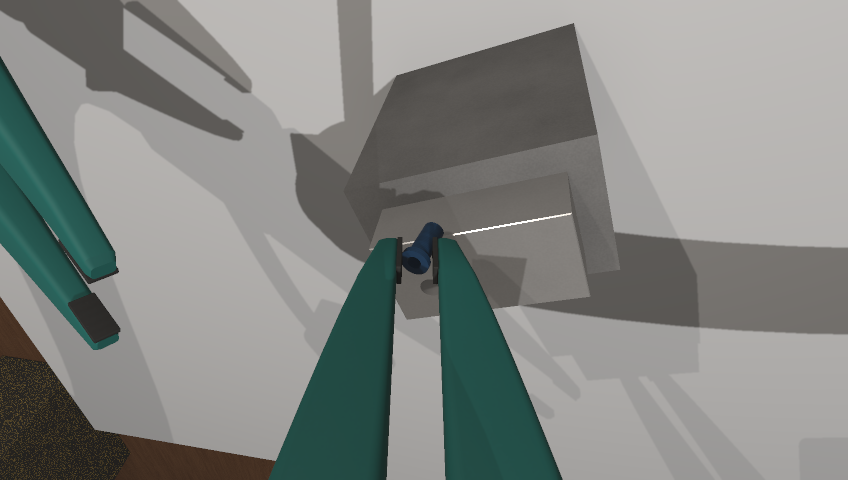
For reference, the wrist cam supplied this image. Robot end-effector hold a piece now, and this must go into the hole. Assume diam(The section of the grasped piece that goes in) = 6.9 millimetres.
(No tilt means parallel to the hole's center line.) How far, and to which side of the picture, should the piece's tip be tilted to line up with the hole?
14° to the left
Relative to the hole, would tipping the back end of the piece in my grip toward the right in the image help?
Yes
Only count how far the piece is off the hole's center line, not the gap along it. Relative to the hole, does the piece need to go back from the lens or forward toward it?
Back from the lens, 29 mm.
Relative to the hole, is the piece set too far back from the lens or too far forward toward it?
Too far forward toward the lens, 29 mm.
